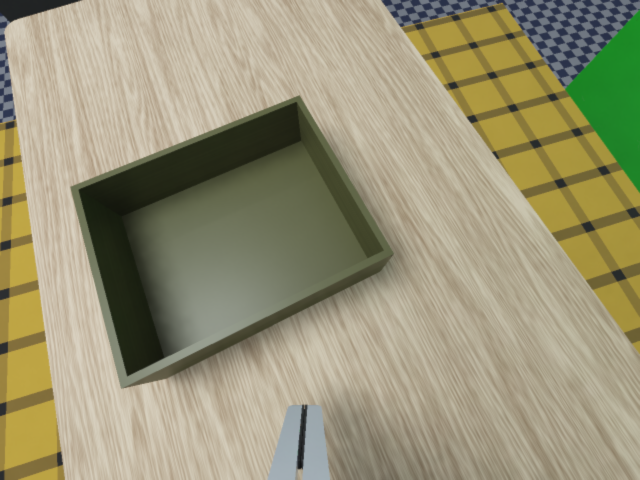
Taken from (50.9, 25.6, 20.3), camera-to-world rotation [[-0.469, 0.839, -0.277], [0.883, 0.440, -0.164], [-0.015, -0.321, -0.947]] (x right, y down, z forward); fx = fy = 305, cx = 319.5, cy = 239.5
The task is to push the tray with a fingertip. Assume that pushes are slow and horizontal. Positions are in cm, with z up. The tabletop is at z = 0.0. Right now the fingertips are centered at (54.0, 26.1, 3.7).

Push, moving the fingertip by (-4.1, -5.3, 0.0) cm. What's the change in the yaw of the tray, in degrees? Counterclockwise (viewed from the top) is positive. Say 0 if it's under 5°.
0

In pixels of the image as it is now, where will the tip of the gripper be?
(256, 283)
